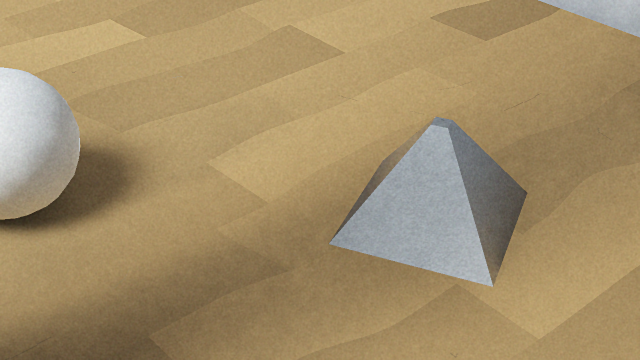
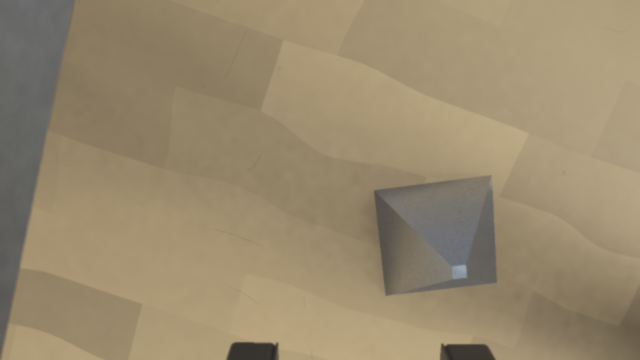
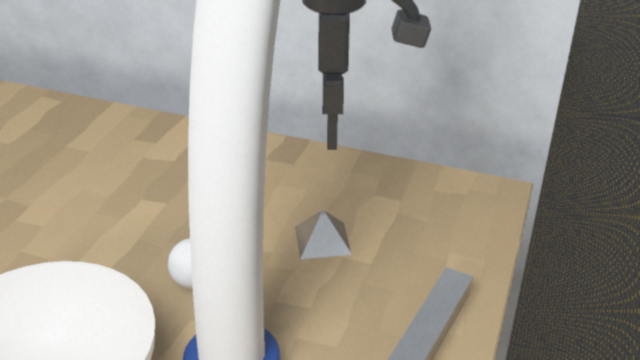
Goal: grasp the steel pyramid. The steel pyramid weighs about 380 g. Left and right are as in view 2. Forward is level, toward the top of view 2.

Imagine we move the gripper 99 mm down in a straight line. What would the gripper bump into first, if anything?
The steel pyramid
